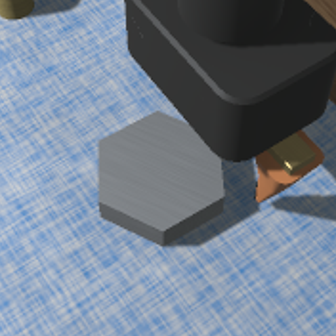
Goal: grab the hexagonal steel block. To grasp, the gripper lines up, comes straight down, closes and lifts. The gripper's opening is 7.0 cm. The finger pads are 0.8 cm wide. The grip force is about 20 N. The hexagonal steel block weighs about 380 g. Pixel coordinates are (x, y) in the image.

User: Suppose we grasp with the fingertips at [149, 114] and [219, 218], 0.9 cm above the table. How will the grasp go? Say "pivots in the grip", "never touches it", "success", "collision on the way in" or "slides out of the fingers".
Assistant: success
